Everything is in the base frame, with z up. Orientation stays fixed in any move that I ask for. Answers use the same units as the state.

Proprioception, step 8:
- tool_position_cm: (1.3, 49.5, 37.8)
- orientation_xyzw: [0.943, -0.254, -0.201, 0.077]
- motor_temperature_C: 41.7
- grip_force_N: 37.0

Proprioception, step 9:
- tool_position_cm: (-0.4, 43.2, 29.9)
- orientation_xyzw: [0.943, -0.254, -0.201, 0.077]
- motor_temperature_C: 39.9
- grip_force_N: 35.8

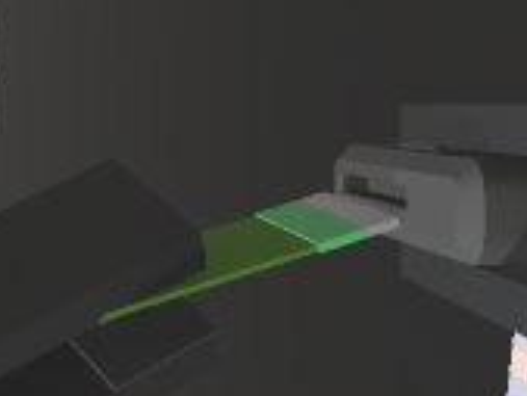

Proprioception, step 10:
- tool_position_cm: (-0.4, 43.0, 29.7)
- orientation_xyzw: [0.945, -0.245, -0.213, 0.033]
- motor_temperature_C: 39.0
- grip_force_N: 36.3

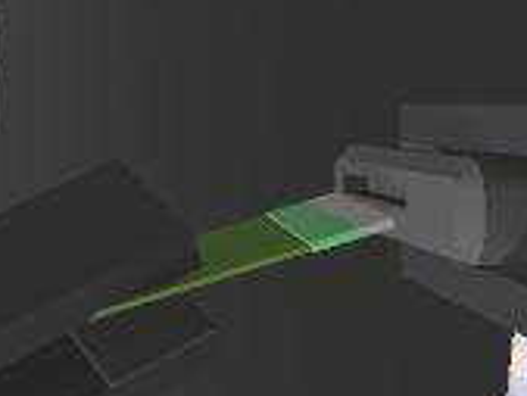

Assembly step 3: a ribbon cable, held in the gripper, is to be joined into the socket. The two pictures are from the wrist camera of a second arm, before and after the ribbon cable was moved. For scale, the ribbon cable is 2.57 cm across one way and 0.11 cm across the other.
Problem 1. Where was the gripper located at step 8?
(1.3, 49.5, 37.8)
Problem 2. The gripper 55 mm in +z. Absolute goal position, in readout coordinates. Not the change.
(-0.4, 43.0, 35.2)
